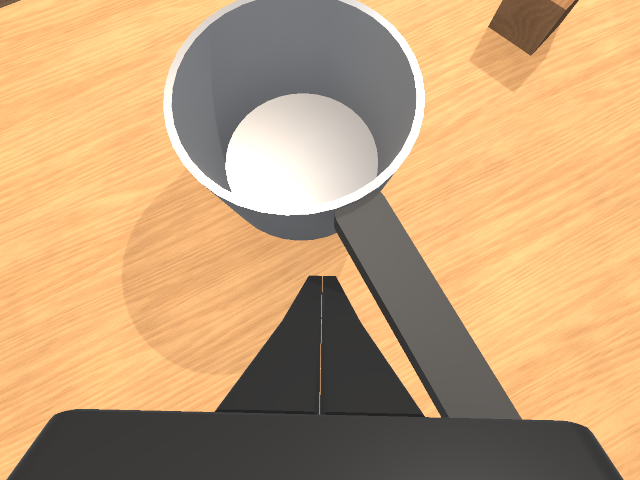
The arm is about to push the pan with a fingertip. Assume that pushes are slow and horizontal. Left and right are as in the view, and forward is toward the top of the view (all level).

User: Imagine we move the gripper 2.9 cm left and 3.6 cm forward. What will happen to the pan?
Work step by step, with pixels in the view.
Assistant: The push goes from [322, 280] to [263, 207].
In the view, it goes mostly up.
The center of mass is at [306, 150]. Projected to the push's height, it's at [306, 145].
The push's line passes left of the center of mass.
Pushing up, left of the center of mass, turns it clockwise.
Answer: It slides, and turns clockwise by about 10° (seen from above).

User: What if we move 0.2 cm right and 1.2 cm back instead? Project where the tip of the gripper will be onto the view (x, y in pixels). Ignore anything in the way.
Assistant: [327, 307]

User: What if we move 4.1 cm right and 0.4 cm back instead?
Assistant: [410, 289]

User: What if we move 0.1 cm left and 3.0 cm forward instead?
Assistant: [319, 218]
